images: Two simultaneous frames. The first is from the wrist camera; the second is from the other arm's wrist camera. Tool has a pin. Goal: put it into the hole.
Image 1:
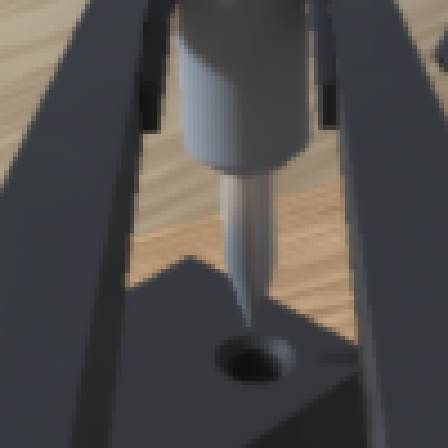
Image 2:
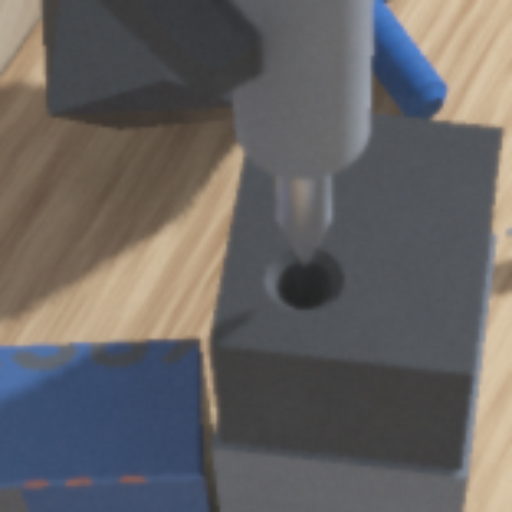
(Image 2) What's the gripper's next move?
It's lined up and straight, so push it straight in.
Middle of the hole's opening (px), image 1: x=254, y=358
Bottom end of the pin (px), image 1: x=254, y=327
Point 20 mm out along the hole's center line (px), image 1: x=249, y=205
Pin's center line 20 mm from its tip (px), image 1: x=247, y=171
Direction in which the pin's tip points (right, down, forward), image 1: [0.08, 0.93, 0.36]
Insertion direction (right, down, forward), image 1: [0.08, 0.93, 0.37]
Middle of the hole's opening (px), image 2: x=304, y=279
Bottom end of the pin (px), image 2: x=305, y=262
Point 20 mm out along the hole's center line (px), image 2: x=301, y=171
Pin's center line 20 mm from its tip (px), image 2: x=302, y=151
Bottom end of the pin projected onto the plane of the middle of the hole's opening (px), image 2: x=306, y=281
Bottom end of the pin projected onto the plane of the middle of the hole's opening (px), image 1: x=255, y=356
